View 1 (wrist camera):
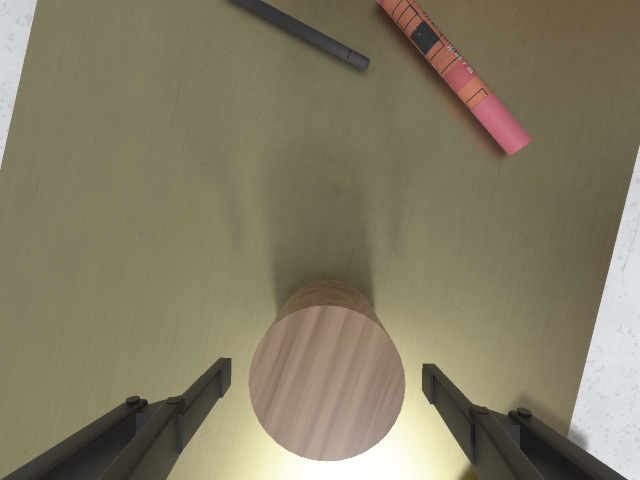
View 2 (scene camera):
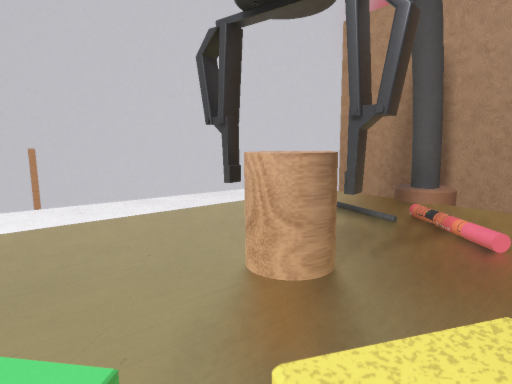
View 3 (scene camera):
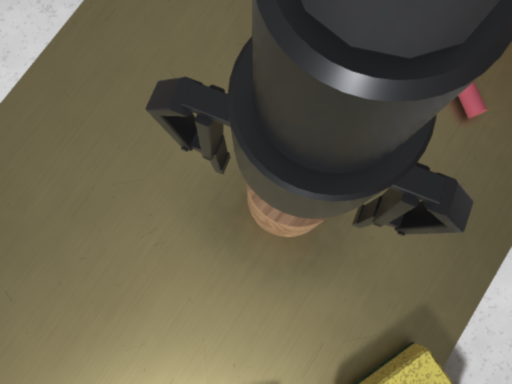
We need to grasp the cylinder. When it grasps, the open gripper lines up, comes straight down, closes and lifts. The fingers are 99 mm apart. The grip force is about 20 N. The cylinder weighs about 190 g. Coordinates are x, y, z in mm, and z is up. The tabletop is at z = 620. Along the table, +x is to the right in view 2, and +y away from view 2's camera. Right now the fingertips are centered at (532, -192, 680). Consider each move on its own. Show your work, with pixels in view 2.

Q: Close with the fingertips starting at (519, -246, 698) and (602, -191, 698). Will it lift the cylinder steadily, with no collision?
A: Open fingertips: (269, 168) and (379, 161)
Their height above the table: 78 mm
Way in: clear.
The fingers overlap it by 8 mm from their tips.
They meet a corner or a slope.
That's too steep for friction to hold.
Answer: No

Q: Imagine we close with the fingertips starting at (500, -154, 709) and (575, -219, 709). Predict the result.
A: Open fingertips: (242, 147) and (353, 148)
Their height above the table: 89 mm
Way in: clear.
Between the pads: nothing. They close 3 mm short of it.
Answer: The fingers miss it, and close on air.

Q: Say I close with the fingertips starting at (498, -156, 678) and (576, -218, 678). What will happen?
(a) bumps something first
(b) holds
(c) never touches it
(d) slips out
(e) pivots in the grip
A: Open fingertips: (240, 184) and (353, 195)
Their height above the table: 58 mm
Way in: clear.
The fingers overlap it by 28 mm from their tips.
Width at the pads: 68 mm
Once gripped, the pads press on it head-on.
Weight: about 190 g
Center of mass: (290, 208), 2 mm horizontally from the middle of where it's gripped
The pads can hold that.
Answer: b

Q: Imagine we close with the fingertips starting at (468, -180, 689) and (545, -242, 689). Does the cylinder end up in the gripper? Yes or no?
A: Open fingertips: (199, 174) and (313, 183)
Their height above the table: 69 mm
Way in: clear.
The fingers overlap it by 17 mm from their tips.
They only catch its edge, so the first finger pushes it aside.
Answer: No

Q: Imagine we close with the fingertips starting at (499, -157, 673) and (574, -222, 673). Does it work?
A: Open fingertips: (242, 190) and (352, 203)
Their height above the table: 53 mm
Way in: clear.
The fingers overlap it by 33 mm from their tips.
Width at the pads: 68 mm
Once gripped, the pads press on it head-on.
Weight: about 190 g
Center of mass: (290, 208), 2 mm horizontally from the middle of where it's gripped
The pads can hold that.
Answer: Yes.

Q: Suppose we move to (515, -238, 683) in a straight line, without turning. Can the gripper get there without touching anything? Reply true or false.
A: Path of the gripper's tip: (284, 186) to (262, 191)
Height above the table: 60 mm to 63 mm
Nothing is in the way.
Answer: true
